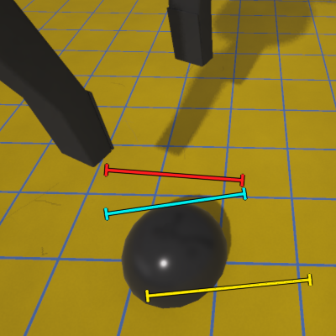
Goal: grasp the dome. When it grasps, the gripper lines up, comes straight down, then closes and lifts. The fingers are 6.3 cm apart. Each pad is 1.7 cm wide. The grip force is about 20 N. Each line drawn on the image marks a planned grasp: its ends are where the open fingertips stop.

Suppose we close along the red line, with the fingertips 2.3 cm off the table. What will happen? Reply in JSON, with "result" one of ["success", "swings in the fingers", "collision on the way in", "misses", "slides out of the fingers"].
{"result": "misses"}
